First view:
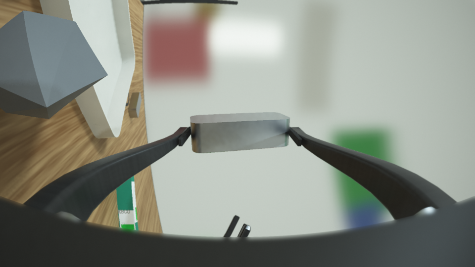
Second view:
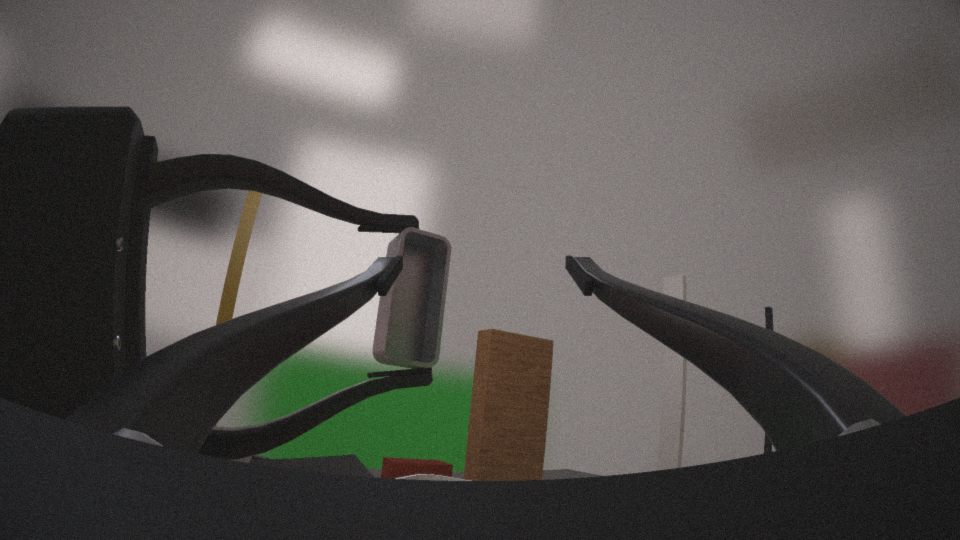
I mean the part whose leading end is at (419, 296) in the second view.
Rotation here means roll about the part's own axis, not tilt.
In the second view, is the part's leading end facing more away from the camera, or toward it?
toward
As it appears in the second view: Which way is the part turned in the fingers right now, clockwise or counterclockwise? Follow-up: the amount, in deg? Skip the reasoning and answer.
13 deg clockwise
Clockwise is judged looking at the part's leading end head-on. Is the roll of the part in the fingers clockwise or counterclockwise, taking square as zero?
clockwise
